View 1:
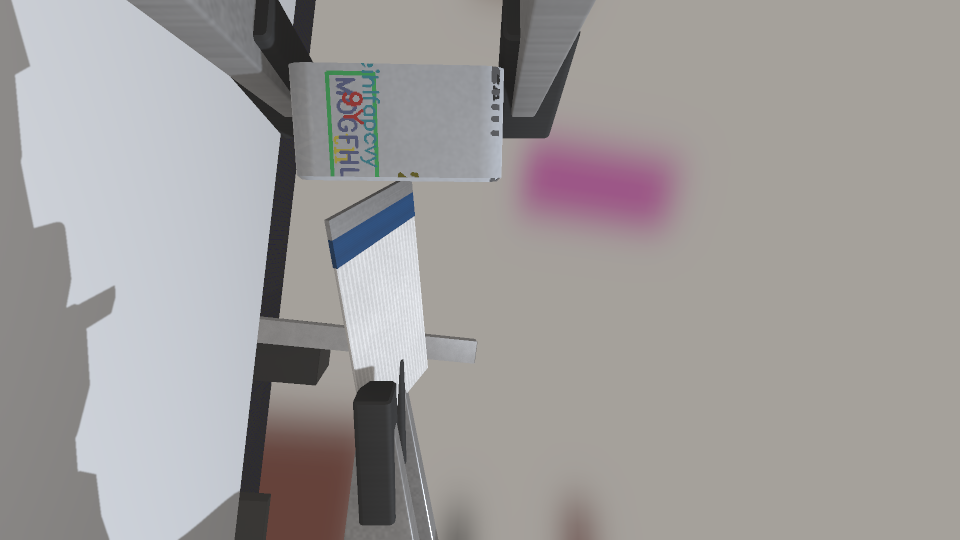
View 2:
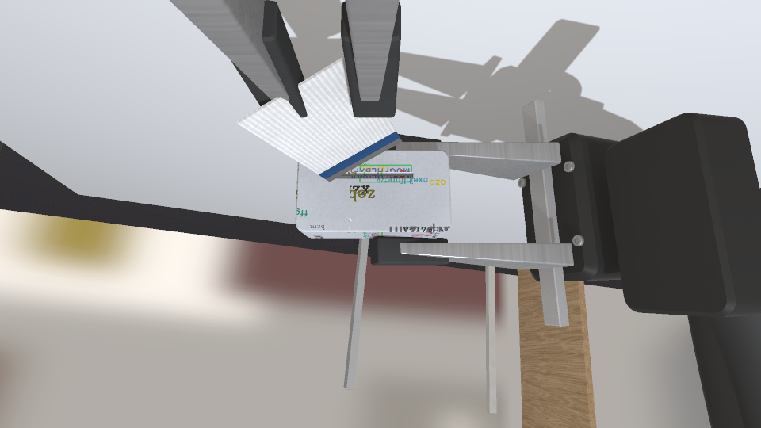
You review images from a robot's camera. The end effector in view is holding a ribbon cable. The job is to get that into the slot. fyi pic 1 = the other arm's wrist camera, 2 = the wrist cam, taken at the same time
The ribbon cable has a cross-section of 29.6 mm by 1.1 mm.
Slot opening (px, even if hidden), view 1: (389, 171)
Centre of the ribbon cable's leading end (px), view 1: (372, 195)
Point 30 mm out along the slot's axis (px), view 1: (393, 312)
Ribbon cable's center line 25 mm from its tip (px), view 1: (386, 298)
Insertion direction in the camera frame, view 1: [0.01, -0.97, -0.24]
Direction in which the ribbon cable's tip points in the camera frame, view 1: [-0.02, -0.88, -0.47]
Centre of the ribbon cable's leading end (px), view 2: (364, 160)
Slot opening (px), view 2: (371, 175)
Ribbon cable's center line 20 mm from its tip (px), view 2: (346, 142)
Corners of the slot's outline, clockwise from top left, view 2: (329, 172), (413, 172), (413, 177), (329, 178)
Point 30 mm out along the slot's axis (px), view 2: (368, 145)
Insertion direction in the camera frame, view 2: [0.00, 0.20, 0.98]
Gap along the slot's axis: 5.0 mm
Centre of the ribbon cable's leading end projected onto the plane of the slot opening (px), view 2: (365, 165)
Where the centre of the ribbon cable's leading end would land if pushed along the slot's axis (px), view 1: (371, 170)
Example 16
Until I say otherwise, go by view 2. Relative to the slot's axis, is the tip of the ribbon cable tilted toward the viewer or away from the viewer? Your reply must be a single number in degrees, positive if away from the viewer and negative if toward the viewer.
1
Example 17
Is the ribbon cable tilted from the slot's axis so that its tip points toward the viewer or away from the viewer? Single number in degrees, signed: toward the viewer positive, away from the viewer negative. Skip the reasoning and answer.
-1
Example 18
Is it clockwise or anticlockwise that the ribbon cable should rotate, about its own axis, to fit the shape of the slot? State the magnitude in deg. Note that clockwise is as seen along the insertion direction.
25° clockwise
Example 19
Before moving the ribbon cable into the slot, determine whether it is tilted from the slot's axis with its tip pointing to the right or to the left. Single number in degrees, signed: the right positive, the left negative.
14
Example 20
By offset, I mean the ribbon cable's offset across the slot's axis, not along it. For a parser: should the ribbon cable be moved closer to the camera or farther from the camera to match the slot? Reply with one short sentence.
It should be moved closer to the camera.
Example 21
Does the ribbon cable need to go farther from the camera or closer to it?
Closer to the camera, by 4.1 mm.
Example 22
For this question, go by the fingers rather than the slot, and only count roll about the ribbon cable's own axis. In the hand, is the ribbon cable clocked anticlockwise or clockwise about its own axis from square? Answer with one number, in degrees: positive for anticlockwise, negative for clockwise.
26
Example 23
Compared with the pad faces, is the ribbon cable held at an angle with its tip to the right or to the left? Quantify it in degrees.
14° right
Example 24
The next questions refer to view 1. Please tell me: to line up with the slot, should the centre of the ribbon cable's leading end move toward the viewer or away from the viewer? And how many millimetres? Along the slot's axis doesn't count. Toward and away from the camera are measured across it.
2.8 mm toward
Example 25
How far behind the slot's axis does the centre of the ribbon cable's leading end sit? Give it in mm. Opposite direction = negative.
2.8
